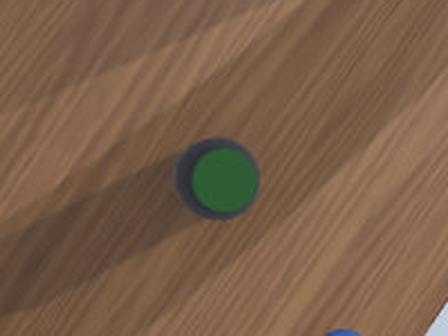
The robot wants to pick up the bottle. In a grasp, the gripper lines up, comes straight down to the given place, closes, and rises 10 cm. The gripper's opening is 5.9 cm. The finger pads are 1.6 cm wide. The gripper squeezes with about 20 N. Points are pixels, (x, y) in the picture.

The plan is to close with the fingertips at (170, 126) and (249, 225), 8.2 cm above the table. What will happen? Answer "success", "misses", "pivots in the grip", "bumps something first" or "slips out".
success
